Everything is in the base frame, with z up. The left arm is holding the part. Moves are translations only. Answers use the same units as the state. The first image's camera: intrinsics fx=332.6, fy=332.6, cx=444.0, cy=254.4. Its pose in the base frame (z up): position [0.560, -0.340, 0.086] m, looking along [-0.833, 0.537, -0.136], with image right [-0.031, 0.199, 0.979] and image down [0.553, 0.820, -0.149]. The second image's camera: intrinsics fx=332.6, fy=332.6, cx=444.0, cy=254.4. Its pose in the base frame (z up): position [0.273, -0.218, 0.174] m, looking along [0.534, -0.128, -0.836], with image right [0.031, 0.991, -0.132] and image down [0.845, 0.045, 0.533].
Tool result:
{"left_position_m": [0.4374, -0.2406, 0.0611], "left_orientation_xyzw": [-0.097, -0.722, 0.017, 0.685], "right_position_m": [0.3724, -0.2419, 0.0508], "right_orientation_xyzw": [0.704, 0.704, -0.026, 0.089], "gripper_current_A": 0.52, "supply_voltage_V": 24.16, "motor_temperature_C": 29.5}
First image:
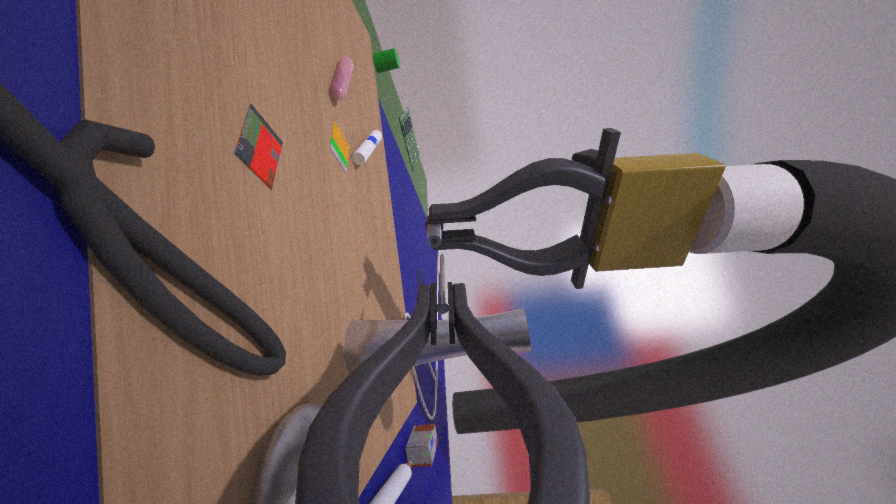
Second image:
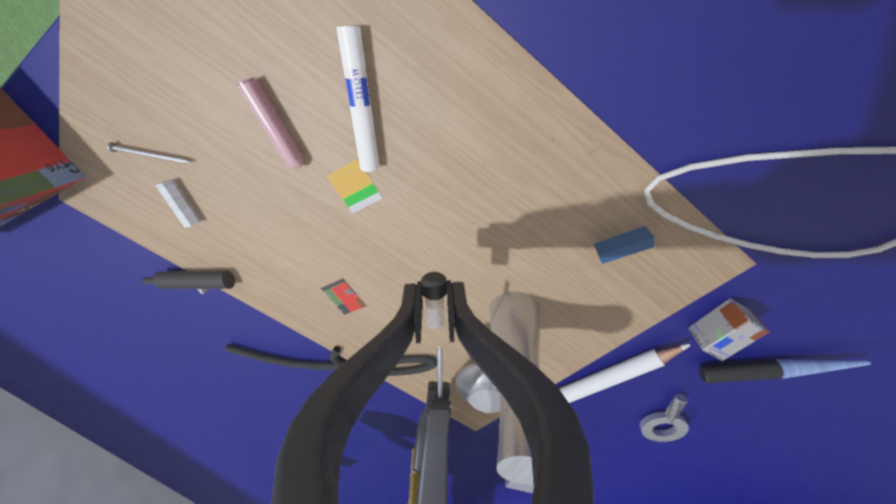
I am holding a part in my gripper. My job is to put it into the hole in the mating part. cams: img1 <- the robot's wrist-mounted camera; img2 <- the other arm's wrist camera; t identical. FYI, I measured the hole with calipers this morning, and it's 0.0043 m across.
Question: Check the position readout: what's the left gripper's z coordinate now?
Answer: 0.0611 m
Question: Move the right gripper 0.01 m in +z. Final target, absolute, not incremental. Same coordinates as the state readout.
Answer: [0.3724, -0.2419, 0.0608]
